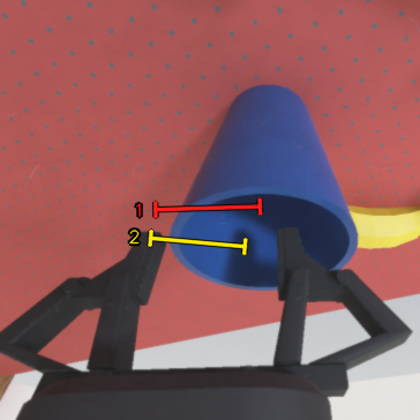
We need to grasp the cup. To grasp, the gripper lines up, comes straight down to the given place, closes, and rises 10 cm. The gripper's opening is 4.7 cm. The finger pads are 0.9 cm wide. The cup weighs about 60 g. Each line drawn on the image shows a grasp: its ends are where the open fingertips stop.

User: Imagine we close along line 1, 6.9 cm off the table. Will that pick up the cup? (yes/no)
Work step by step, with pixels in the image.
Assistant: Open fingertips: [155, 209] and [260, 206]
Way in: clear.
The fingers overlap it by 2.0 cm from their tips.
Width at the pads: 0.3 cm
Once gripped, the pads press on it head-on.
Weight: about 60 g
Center of mass: [267, 167], 3.4 cm horizontally from the middle of where it's gripped
The pads can hold that.
Answer: yes
